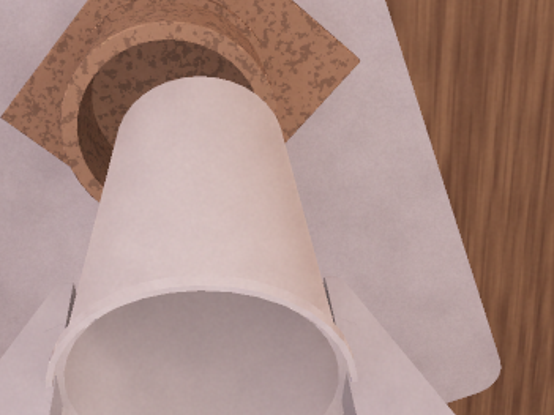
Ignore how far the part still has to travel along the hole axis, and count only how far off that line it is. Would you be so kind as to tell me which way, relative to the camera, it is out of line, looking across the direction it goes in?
Away from the camera
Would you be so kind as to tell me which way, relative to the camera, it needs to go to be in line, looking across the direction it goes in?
Toward the camera
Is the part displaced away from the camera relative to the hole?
Yes
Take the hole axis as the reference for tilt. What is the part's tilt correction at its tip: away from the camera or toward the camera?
The tip needs 13° away from the camera.
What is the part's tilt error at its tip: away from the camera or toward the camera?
The tip is off by 13° toward the camera.
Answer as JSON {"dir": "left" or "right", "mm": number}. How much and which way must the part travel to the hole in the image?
{"dir": "left", "mm": 7.2}
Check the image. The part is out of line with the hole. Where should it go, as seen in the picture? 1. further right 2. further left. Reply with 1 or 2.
2
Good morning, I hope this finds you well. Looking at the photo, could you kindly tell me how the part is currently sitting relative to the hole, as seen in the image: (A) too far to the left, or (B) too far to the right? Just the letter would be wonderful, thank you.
B
